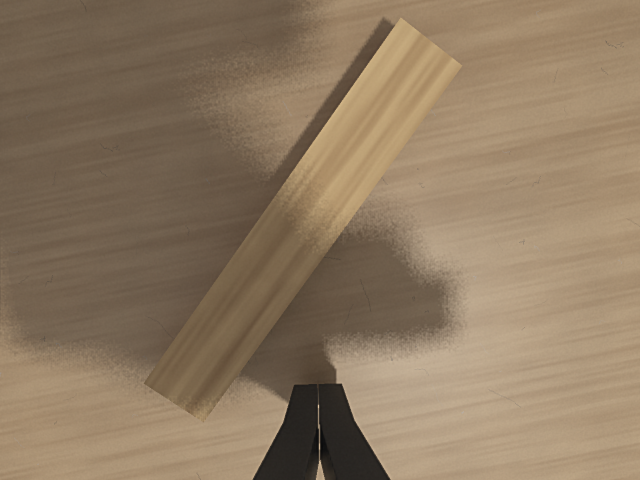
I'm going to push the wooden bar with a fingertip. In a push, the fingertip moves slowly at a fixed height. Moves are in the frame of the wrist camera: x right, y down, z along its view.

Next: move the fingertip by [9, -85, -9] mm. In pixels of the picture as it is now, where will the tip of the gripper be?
[347, 149]

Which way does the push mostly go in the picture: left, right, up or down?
up

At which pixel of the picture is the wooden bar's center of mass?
[297, 228]

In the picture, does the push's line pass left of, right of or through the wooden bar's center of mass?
Right of it

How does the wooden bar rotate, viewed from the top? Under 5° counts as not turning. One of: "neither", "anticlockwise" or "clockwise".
anticlockwise

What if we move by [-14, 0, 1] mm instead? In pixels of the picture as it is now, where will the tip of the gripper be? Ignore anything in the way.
[279, 399]
